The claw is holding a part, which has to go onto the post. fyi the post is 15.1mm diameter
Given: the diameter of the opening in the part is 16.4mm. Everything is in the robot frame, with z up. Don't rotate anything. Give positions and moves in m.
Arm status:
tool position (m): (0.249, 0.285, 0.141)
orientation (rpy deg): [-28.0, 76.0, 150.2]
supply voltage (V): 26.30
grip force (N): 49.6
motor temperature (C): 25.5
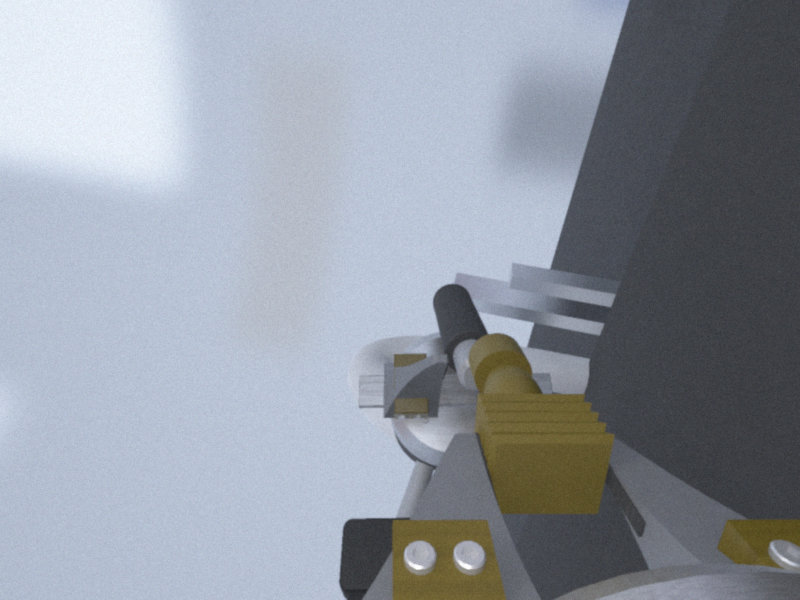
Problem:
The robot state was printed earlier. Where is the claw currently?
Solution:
(0.249, 0.285, 0.141)

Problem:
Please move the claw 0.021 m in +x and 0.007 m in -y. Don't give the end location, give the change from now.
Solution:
(0.021, -0.007, 0.000)
